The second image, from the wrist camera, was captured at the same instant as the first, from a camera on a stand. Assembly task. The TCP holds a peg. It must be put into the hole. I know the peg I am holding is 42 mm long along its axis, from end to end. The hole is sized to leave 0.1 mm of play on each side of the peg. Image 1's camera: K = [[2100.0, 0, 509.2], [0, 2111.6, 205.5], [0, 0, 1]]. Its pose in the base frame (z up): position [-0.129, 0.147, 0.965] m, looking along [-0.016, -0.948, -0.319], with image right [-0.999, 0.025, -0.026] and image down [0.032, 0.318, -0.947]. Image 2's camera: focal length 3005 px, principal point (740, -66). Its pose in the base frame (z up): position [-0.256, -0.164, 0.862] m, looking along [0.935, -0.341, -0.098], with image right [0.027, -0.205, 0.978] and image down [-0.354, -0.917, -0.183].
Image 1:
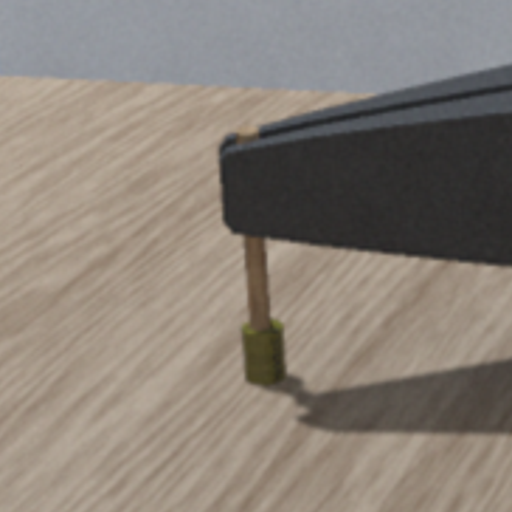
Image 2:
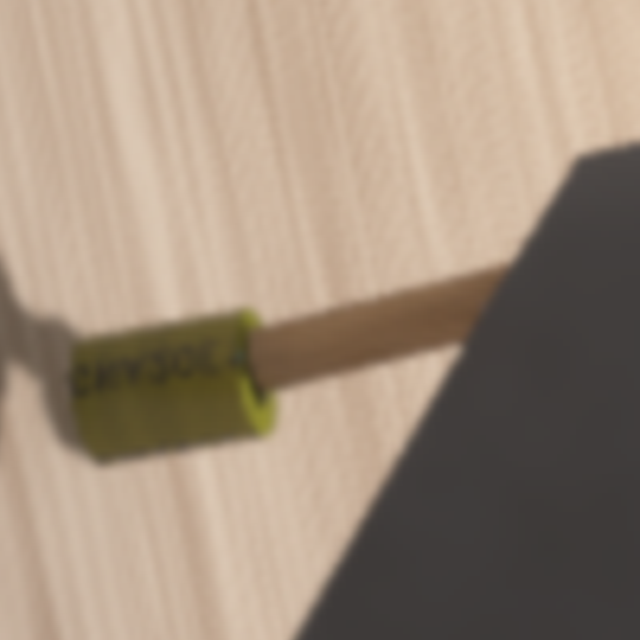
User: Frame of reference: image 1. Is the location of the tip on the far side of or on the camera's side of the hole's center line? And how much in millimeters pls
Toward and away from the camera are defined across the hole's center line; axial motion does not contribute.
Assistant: 0.5 mm to the camera's side
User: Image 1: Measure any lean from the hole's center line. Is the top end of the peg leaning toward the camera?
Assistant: Yes
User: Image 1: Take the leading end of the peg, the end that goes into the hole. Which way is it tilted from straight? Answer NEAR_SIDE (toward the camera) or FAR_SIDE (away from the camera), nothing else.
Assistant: FAR_SIDE
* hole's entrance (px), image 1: (262, 326)
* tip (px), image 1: (260, 325)
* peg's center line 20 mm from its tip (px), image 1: (254, 235)
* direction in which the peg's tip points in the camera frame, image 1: [0.01, 0.92, 0.40]
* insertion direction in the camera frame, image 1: [0.03, 0.95, 0.32]
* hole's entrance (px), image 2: (257, 372)
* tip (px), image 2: (261, 361)
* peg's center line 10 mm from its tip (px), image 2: (407, 323)
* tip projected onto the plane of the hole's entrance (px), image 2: (256, 362)
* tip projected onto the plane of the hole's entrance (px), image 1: (260, 327)
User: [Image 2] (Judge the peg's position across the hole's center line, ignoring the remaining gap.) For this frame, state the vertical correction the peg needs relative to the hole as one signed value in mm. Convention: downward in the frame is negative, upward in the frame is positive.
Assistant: -0.7 mm
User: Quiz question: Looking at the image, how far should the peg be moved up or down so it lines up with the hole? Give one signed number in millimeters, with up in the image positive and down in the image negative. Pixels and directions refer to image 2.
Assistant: -0.7 mm
